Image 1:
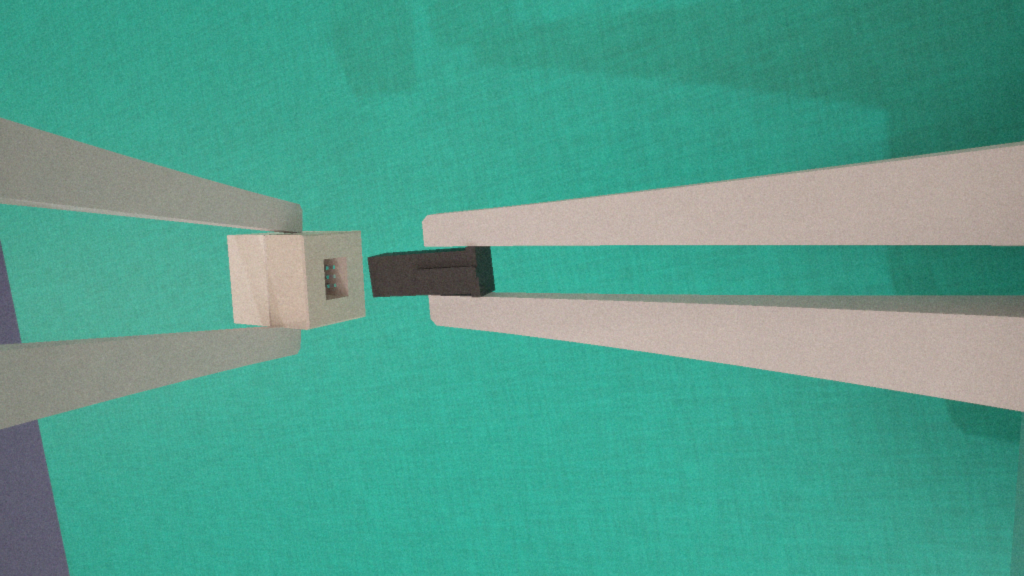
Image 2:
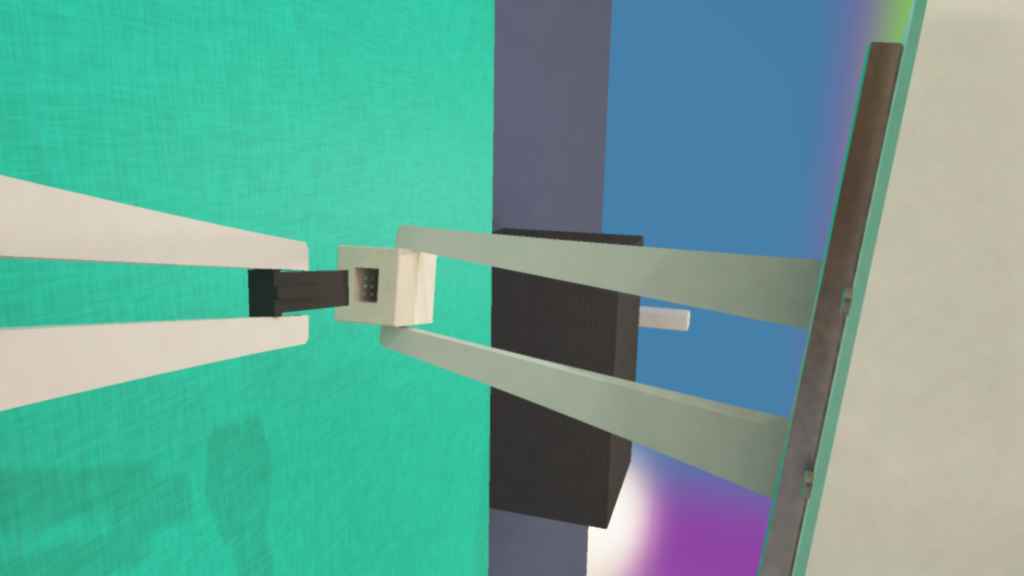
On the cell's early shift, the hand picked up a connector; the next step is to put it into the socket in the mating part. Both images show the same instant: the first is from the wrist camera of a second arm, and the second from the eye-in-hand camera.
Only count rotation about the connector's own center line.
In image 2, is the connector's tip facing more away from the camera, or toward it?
away
